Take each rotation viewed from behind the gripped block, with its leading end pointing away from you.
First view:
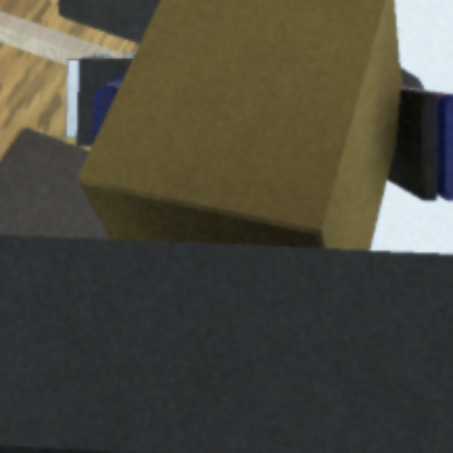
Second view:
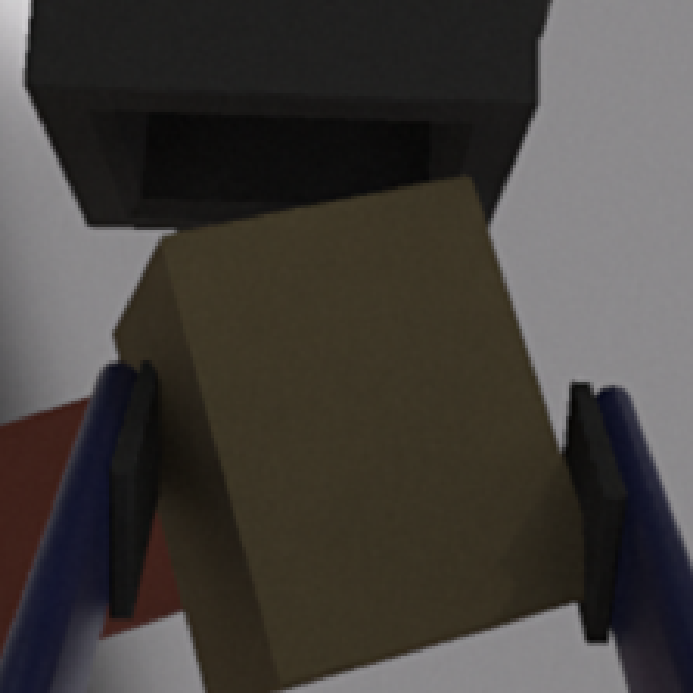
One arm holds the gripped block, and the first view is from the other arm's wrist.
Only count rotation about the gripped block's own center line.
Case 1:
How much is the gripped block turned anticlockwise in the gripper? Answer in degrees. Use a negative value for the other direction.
-15
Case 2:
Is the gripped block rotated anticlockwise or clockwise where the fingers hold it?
clockwise
